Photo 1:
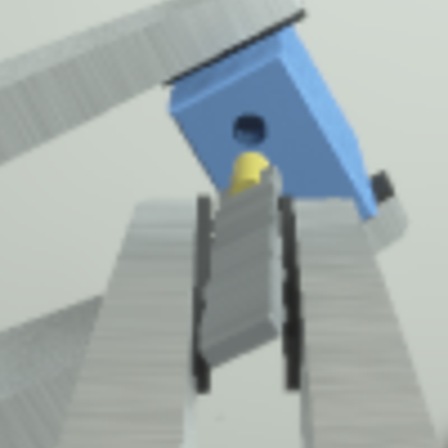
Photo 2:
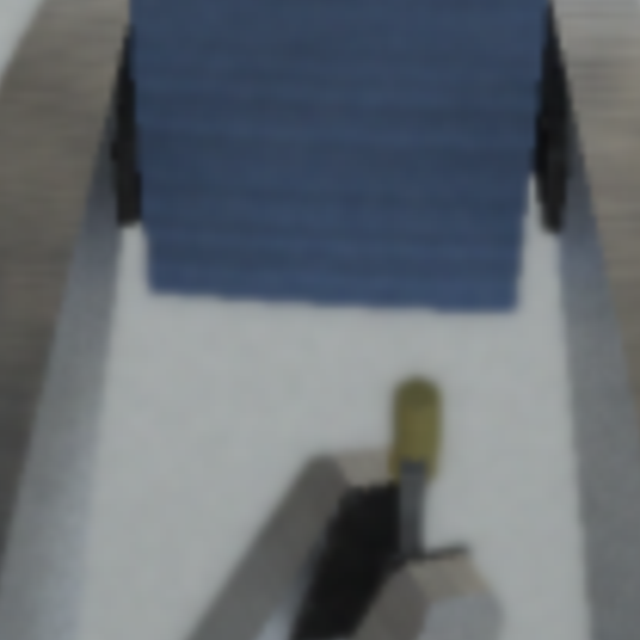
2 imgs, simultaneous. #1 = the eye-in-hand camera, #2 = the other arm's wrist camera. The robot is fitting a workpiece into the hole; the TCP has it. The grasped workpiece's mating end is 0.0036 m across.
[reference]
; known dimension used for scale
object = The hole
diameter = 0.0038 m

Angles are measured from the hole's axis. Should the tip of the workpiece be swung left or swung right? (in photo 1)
It should be swung left.
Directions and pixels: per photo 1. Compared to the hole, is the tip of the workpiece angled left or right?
Right.
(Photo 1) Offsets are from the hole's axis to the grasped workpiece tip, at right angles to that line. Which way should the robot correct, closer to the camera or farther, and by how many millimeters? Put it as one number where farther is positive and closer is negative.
+0.7 mm
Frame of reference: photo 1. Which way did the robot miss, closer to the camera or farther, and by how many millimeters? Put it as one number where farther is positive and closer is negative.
-0.7 mm
